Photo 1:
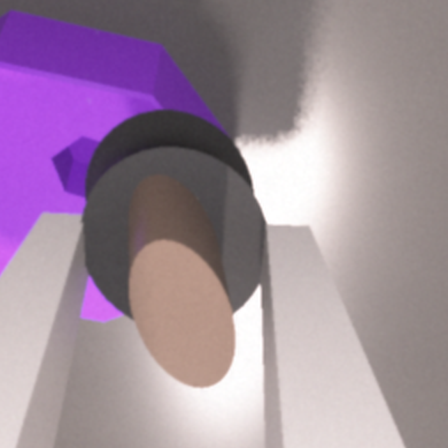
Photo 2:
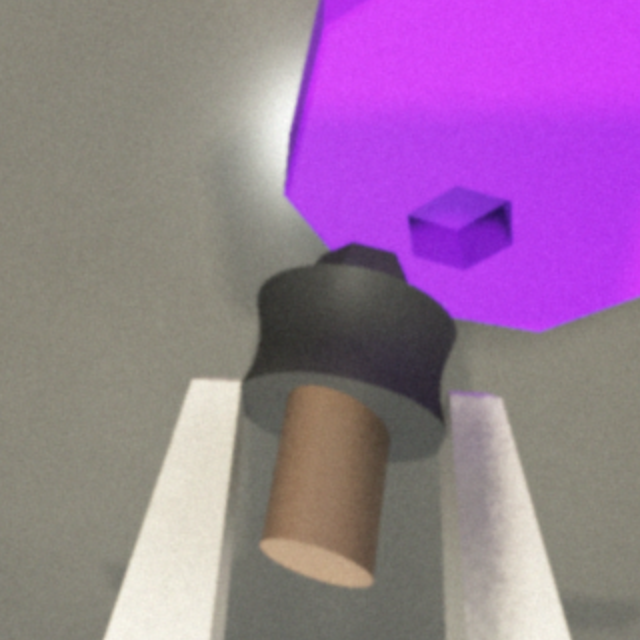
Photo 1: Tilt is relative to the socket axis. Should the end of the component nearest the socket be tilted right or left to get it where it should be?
right
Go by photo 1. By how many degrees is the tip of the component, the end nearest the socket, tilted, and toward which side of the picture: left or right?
5° to the left
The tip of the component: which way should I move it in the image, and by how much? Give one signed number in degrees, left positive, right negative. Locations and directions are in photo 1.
-5°
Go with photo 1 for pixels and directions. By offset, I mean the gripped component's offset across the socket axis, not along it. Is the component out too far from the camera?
No
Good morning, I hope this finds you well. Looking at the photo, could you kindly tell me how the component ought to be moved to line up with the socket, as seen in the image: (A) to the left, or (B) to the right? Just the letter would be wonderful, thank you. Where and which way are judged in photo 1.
A
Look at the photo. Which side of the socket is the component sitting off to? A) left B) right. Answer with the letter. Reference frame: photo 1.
B
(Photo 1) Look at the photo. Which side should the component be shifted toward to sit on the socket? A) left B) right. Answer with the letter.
A
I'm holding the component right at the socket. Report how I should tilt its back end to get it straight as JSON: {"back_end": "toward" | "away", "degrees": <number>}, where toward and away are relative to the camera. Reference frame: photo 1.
{"back_end": "away", "degrees": 18}
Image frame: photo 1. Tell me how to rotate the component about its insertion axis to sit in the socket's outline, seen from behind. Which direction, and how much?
Clockwise, 6 degrees
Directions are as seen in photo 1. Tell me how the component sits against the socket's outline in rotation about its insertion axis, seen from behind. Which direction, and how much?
Counterclockwise, 6 degrees
